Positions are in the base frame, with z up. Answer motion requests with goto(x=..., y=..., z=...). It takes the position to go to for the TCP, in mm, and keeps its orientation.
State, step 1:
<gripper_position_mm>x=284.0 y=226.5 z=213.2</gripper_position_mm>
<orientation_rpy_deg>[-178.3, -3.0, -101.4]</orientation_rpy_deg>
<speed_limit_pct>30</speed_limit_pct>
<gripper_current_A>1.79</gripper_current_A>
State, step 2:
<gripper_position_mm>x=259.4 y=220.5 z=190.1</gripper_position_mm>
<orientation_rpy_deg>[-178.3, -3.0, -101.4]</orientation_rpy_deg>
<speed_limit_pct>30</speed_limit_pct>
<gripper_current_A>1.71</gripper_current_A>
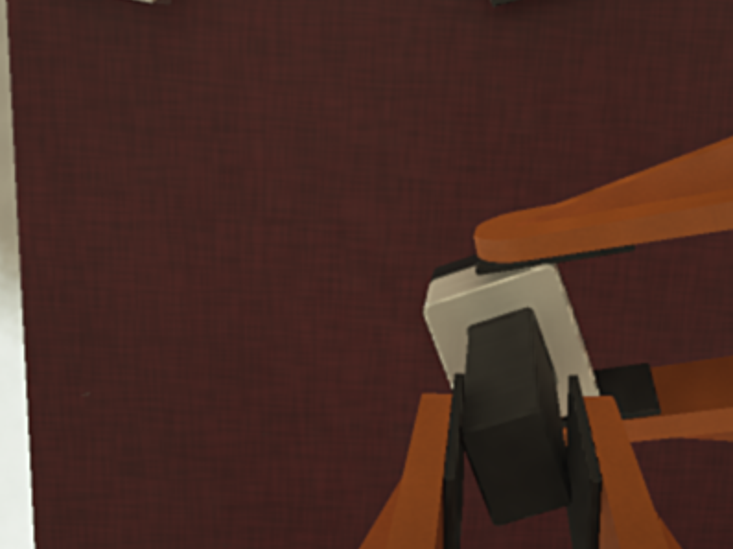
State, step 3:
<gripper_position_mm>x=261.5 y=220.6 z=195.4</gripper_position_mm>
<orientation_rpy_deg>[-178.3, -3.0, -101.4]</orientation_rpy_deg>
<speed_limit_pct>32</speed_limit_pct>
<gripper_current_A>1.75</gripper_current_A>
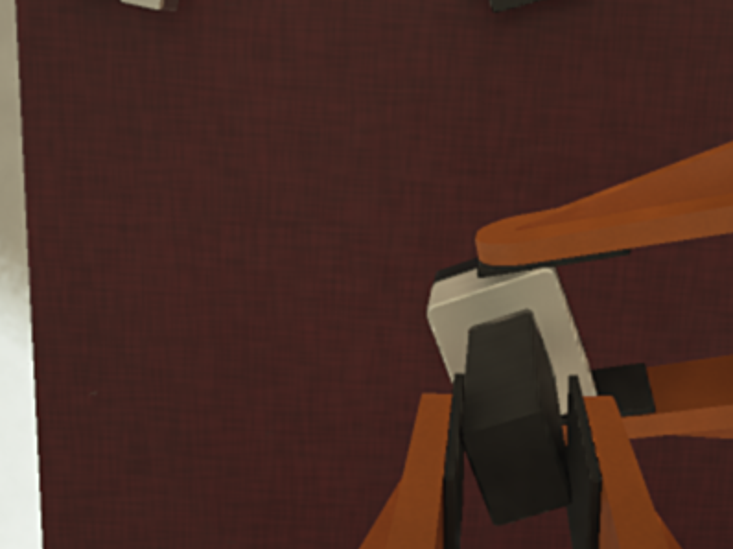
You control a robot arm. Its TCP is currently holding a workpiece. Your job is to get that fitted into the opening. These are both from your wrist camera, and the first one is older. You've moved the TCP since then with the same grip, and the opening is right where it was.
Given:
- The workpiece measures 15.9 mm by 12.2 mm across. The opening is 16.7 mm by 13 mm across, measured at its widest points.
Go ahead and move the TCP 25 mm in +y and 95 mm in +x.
goto(x=356.5, y=245.6, z=195.4)
